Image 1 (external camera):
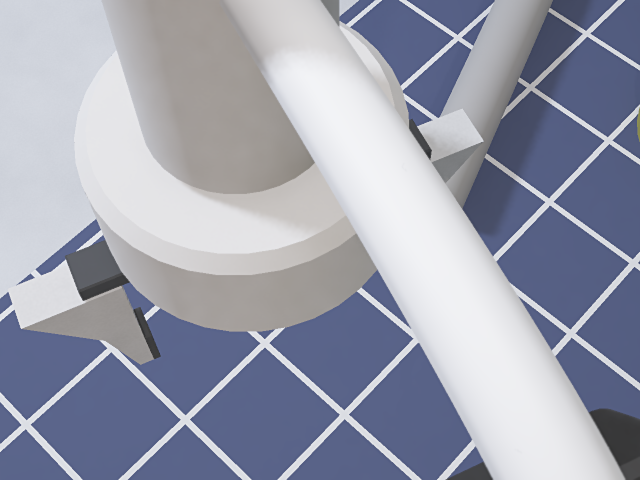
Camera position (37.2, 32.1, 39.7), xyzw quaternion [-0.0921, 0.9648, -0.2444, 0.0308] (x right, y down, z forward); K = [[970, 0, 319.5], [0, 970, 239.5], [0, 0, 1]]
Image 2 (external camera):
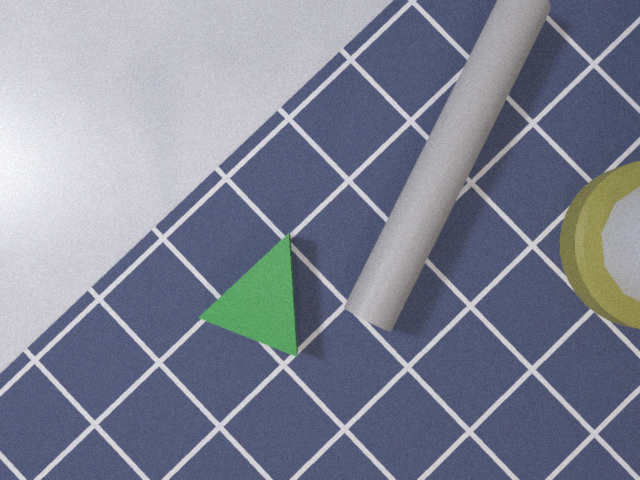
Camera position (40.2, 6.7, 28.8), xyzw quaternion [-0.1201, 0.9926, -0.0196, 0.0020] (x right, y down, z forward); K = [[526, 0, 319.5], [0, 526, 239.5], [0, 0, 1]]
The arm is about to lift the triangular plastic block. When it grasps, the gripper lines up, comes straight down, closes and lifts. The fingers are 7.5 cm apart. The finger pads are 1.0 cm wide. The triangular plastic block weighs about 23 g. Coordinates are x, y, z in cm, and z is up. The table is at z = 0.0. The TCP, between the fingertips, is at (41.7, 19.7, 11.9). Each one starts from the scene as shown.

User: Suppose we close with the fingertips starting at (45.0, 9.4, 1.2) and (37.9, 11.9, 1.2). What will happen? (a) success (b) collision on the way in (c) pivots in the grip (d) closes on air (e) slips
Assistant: a

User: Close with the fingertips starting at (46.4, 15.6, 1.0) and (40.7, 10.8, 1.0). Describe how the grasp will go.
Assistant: A finger hits the triangular plastic block on the way in.

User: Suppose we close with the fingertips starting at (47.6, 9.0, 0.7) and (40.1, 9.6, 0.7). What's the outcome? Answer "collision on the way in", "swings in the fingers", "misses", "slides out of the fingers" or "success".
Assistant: success

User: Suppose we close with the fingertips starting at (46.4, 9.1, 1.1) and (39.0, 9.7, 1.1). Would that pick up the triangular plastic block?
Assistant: Yes

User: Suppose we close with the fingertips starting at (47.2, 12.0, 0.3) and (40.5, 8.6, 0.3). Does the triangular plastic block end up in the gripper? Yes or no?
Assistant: Yes

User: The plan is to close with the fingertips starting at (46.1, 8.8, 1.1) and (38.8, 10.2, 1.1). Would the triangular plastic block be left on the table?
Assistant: No.

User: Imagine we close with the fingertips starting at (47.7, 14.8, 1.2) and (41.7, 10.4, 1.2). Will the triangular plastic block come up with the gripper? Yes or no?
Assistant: No

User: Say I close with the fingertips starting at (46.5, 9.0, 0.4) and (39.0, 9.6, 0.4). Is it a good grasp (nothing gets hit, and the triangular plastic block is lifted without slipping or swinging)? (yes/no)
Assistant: yes
